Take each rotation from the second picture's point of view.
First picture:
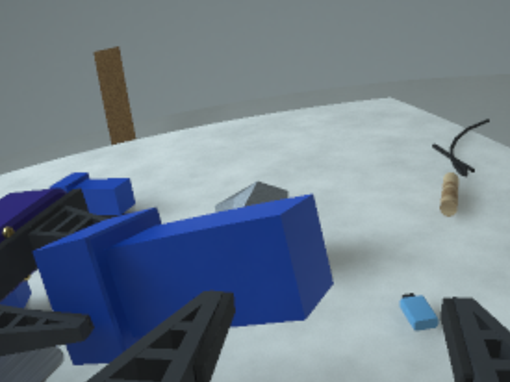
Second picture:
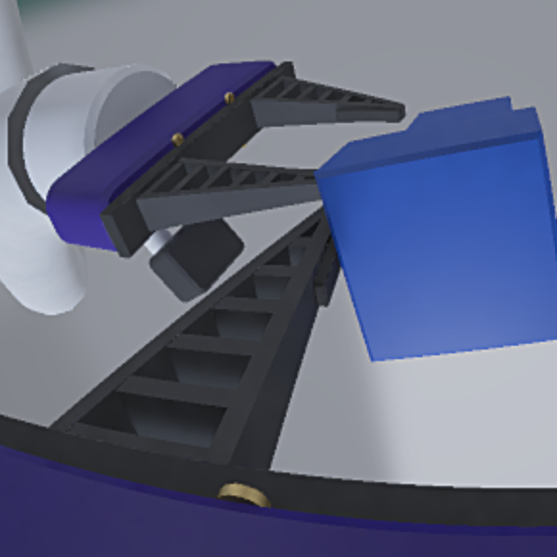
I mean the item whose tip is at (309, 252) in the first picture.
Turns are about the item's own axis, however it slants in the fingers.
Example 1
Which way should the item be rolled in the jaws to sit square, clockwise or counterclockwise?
Clockwise
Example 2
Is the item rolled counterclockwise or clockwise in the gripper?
Counterclockwise
